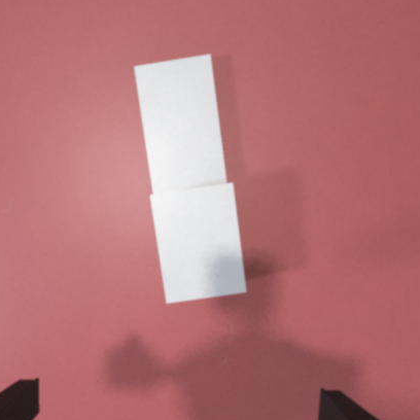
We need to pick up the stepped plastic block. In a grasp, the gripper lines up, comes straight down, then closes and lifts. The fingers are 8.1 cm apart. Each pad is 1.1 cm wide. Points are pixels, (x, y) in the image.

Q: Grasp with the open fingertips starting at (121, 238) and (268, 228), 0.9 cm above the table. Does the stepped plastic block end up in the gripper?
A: Yes.
